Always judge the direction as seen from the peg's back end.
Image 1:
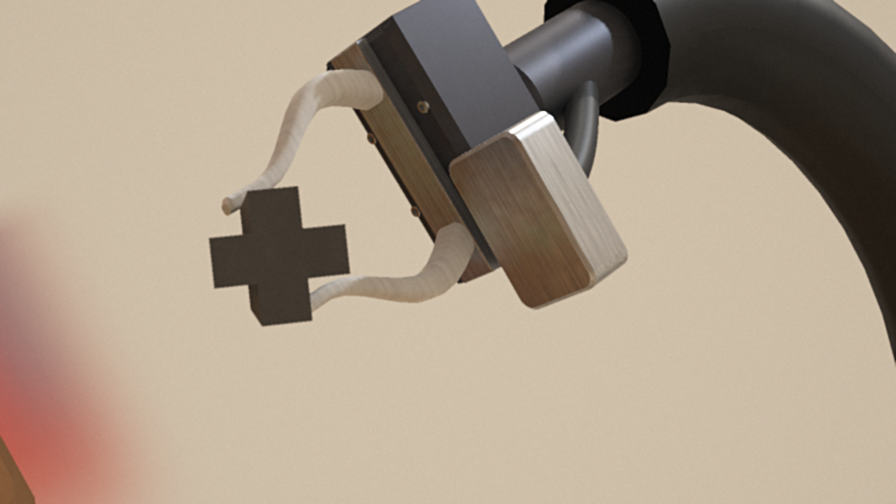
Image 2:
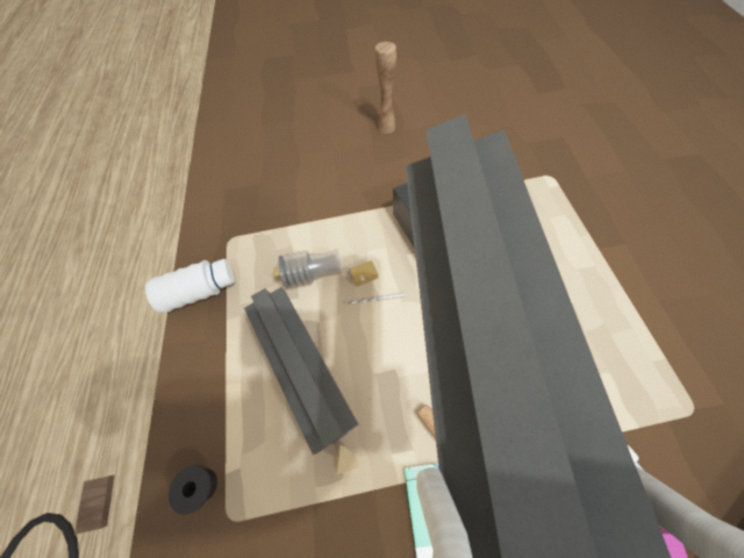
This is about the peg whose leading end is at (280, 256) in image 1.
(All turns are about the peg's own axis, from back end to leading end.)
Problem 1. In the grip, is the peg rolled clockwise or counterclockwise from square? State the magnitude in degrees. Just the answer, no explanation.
Counterclockwise, 25°
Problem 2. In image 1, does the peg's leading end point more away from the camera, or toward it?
Toward
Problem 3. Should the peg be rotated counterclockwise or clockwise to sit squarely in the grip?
Clockwise
